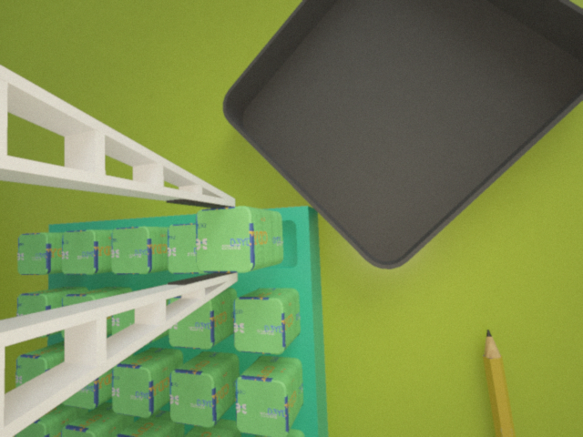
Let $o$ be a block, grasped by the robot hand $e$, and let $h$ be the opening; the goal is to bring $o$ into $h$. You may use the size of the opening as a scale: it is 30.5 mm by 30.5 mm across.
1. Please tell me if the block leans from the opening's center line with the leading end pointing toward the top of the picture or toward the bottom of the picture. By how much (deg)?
0°
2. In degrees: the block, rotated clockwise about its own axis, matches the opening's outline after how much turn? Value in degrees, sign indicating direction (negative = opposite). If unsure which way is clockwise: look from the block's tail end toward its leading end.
0
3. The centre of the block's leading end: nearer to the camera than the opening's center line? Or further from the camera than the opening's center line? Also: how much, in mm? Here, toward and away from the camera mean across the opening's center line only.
0 mm
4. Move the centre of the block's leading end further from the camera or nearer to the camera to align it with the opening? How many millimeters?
0 mm
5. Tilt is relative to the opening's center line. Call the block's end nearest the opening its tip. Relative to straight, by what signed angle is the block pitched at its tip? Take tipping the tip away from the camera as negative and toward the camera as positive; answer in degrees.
+3°
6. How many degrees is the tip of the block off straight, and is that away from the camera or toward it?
3°, toward the camera
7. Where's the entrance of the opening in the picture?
(274, 244)
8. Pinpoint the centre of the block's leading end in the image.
(259, 238)
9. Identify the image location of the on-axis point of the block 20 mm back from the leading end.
(242, 239)
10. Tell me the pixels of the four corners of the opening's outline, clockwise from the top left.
(252, 222), (295, 219), (297, 267), (253, 268)
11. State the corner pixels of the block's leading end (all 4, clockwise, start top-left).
(236, 215), (280, 212), (282, 262), (238, 263)
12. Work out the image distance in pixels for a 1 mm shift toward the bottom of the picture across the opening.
1.5
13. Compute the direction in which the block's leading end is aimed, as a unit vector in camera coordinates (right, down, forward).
[0.34, 0.04, 0.94]
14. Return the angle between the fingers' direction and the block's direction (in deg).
0
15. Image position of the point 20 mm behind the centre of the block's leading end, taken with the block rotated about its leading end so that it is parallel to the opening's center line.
(243, 238)
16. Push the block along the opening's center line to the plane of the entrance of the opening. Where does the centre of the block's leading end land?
(274, 237)
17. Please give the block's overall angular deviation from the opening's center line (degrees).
3
